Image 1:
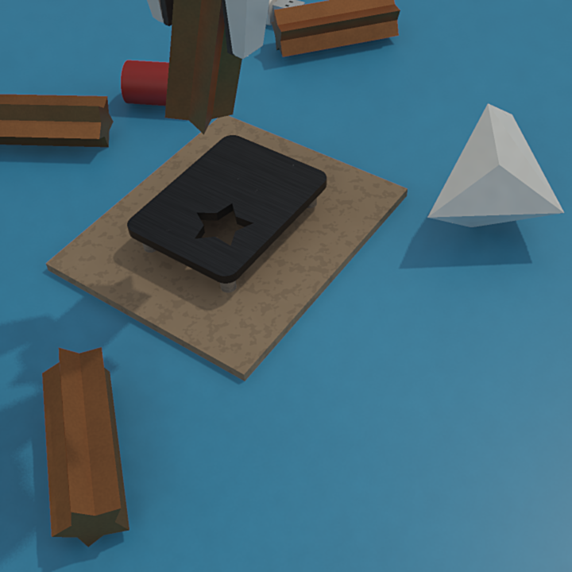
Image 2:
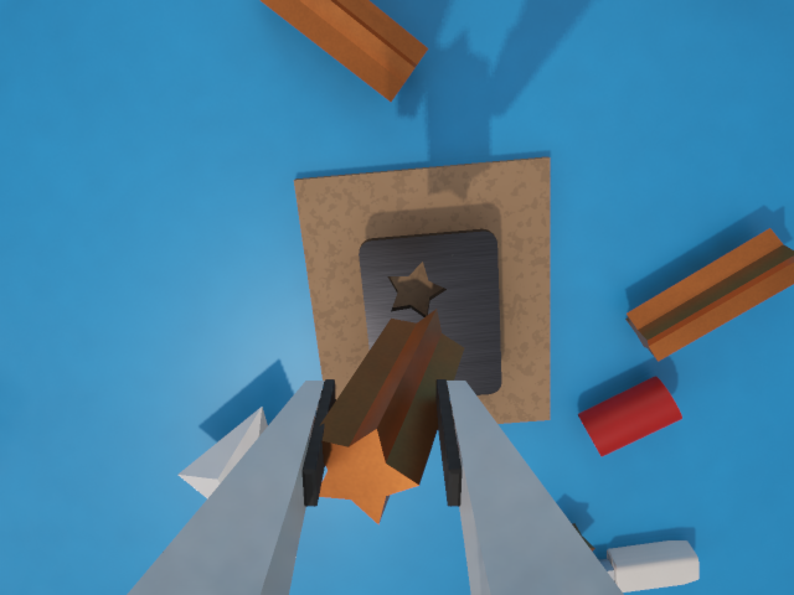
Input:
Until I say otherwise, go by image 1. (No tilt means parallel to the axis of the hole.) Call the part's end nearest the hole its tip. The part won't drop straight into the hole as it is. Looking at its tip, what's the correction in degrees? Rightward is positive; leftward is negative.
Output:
+11°
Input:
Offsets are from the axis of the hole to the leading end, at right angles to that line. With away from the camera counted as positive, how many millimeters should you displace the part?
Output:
1.1 mm
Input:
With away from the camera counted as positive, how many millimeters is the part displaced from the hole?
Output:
-1.1 mm
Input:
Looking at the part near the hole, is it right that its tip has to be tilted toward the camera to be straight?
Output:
Yes
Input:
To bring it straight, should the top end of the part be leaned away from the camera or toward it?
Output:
Lean it 10 degrees away from the camera.
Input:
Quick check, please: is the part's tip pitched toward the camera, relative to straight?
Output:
No
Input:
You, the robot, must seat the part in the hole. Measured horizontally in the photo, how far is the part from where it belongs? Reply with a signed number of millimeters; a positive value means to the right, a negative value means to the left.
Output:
-2.3 mm
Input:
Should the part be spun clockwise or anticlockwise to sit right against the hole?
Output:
anticlockwise
